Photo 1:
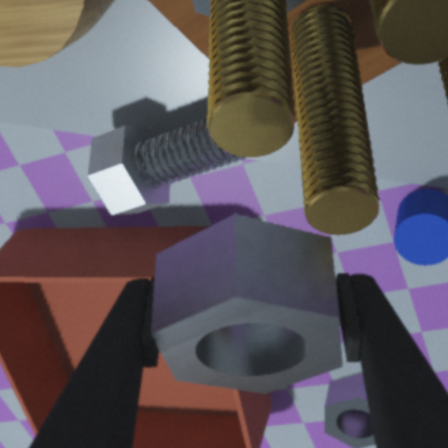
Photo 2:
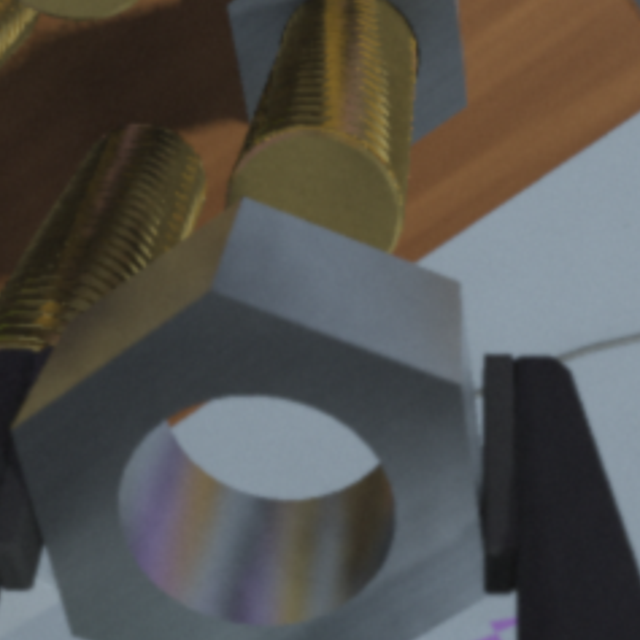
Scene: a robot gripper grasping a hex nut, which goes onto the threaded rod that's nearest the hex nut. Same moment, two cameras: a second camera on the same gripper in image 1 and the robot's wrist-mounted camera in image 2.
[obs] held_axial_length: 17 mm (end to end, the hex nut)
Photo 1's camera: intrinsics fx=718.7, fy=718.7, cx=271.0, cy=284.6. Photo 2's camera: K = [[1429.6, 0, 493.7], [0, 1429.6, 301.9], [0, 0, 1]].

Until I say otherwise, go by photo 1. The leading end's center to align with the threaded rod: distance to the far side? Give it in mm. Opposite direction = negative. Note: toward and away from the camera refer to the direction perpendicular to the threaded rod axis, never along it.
0.1

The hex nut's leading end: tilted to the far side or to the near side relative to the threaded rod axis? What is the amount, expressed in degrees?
0°

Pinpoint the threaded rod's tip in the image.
(251, 128)

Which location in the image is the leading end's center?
(250, 272)

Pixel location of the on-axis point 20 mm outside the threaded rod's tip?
(253, 198)

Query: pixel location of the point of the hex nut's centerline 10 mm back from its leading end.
(251, 317)

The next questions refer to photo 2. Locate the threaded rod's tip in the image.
(313, 215)

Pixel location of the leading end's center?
(283, 398)

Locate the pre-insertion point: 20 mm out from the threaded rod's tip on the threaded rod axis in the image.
(294, 298)

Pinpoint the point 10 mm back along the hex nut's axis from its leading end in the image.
(269, 463)

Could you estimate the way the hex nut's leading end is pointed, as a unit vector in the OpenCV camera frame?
[-0.02, -0.44, 0.90]

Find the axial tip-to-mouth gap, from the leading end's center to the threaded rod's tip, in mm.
38.7

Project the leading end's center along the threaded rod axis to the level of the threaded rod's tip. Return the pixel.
(322, 215)

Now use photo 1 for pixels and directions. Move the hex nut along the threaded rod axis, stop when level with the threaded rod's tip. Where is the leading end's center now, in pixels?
(247, 128)
